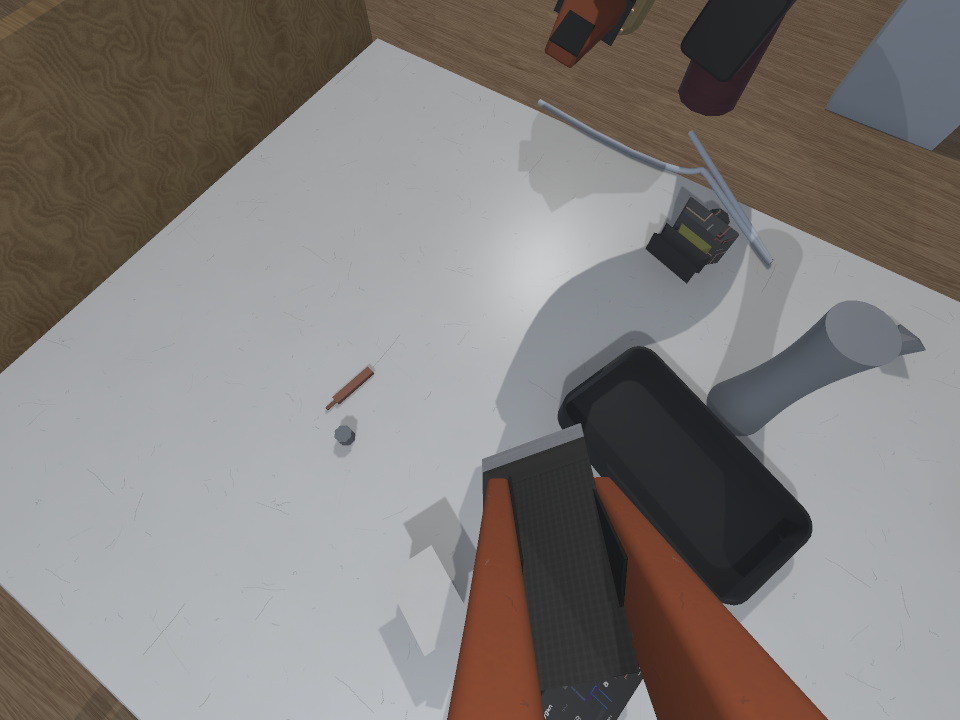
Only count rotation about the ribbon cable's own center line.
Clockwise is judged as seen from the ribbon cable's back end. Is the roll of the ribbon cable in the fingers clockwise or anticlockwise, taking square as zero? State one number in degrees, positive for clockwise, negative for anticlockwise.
-29
